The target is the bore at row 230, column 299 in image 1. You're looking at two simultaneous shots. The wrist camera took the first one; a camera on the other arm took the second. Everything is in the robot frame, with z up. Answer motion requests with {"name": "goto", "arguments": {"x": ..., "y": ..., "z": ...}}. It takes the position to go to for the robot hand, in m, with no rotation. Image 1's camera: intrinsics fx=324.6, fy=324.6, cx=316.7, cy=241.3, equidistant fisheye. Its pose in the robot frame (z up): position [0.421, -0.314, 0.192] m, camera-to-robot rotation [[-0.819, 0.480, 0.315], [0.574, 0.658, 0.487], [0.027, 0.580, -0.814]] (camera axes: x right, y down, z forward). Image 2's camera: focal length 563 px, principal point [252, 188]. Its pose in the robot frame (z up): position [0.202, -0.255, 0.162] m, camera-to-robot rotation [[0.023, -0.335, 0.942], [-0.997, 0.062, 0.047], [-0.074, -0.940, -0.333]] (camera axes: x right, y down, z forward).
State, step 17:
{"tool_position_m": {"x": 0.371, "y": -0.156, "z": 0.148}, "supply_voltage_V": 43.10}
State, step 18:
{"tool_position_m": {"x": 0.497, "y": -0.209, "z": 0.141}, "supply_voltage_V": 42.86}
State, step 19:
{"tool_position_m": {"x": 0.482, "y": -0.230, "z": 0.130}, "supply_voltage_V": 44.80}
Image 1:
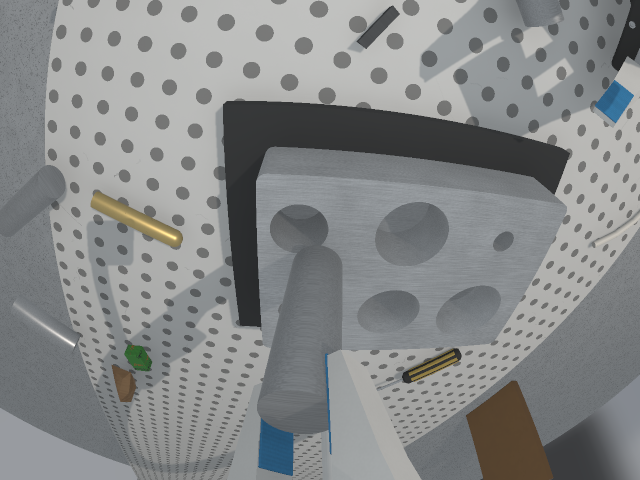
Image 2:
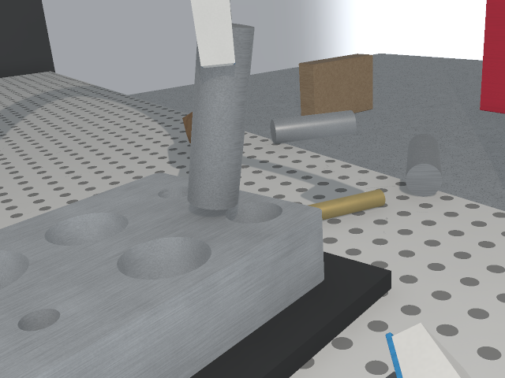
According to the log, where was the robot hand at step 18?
{"x": 0.497, "y": -0.209, "z": 0.141}
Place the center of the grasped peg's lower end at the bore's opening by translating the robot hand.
{"name": "goto", "arguments": {"x": 0.478, "y": -0.252, "z": 0.123}}
